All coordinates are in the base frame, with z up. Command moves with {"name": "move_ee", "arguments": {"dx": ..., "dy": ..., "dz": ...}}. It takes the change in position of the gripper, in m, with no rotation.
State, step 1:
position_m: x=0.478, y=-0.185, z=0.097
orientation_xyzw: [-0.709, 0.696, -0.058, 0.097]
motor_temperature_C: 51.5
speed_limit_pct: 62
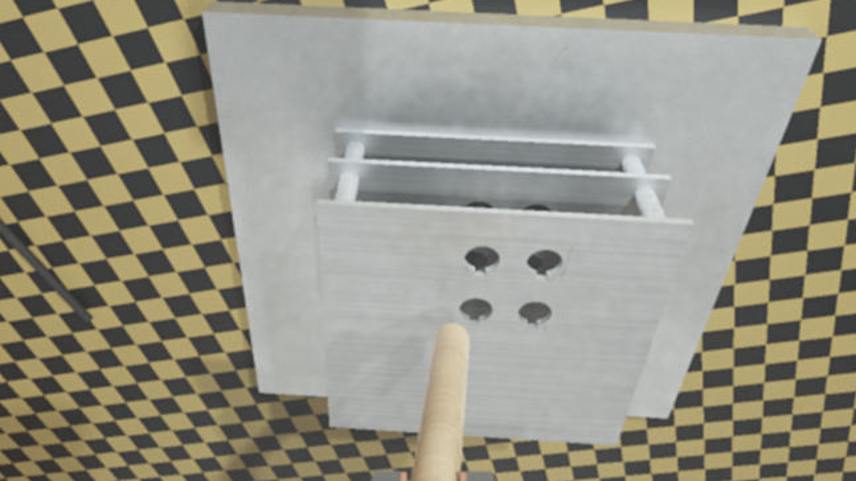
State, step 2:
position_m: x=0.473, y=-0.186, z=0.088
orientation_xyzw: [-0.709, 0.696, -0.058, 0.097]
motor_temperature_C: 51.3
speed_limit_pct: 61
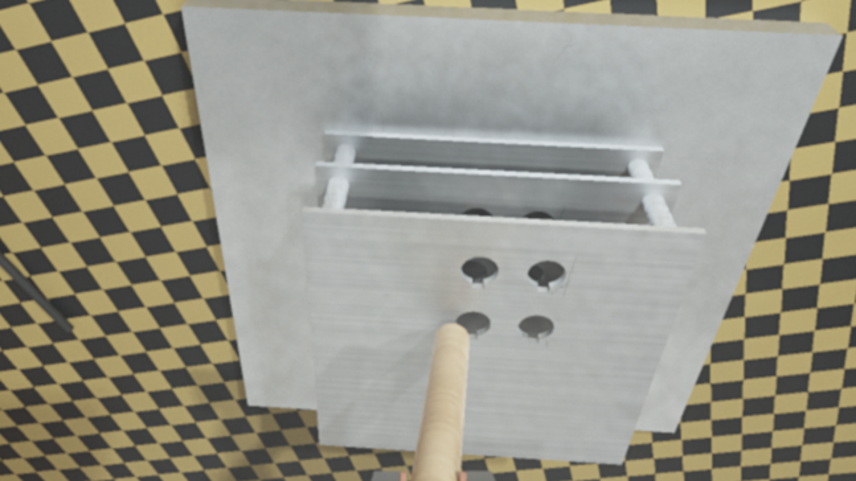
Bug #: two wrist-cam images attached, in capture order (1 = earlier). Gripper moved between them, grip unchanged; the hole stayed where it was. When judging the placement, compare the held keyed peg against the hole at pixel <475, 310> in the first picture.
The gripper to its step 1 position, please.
{"name": "move_ee", "arguments": {"dx": 0.005, "dy": 0.001, "dz": 0.009}}
